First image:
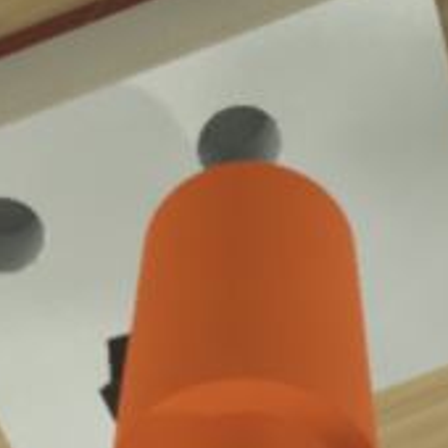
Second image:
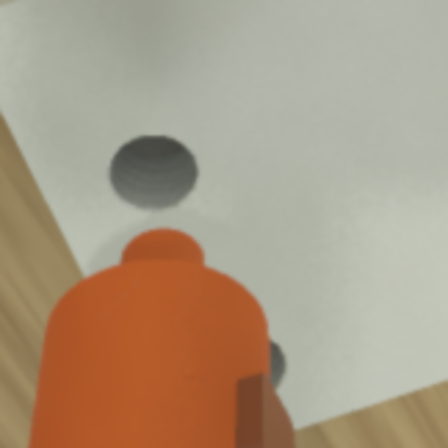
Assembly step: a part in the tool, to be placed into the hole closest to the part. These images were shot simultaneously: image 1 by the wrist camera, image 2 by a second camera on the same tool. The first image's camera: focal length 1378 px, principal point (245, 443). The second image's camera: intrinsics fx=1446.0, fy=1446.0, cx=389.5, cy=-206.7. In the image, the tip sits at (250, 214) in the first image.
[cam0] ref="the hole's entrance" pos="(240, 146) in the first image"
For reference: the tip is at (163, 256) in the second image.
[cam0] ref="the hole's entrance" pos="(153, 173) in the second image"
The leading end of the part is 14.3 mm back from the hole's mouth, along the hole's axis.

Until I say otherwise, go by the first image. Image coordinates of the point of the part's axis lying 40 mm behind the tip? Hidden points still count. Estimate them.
(246, 414)

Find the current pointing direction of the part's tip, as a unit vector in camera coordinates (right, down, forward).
[0.01, -0.59, 0.81]

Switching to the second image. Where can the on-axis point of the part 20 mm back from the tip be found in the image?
(153, 413)

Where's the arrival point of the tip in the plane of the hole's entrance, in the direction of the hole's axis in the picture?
(169, 180)

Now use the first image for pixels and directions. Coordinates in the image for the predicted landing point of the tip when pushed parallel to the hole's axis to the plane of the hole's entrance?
(231, 161)

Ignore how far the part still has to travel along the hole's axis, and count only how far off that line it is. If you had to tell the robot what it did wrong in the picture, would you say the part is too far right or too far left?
I'd say it's too far left.

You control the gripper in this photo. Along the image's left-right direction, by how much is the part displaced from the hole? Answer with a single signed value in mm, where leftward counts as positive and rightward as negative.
+1.6 mm

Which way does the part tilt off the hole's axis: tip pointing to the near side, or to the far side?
far side

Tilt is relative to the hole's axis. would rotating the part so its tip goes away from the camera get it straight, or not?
no

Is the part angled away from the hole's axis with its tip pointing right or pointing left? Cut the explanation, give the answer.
right

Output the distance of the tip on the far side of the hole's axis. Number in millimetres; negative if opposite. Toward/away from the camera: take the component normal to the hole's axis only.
1.5

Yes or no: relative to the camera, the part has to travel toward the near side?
Yes
